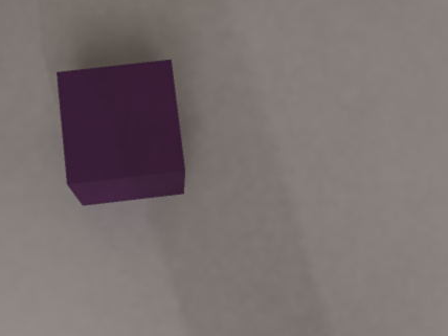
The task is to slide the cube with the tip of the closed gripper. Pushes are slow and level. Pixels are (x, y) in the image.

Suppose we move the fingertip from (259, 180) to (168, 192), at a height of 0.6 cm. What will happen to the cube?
It slides, and turns clockwise by about 25° (seen from above).
